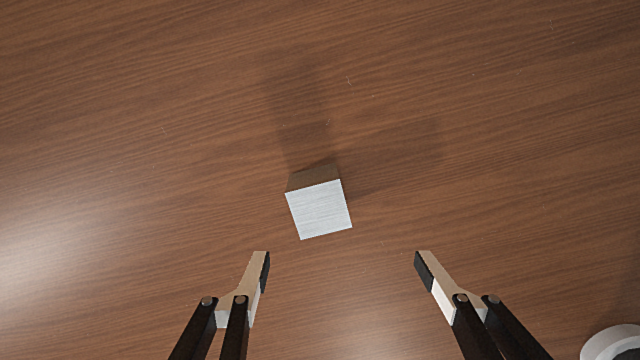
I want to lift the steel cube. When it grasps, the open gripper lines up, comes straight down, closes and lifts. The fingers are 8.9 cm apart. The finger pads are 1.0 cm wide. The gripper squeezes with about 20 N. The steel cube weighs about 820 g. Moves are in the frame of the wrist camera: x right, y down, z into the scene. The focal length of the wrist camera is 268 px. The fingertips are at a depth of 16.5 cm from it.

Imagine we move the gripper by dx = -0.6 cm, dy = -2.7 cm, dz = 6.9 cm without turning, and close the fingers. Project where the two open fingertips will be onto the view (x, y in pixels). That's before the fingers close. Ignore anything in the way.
(277, 203) and (379, 204)

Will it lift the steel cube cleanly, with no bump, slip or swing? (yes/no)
yes
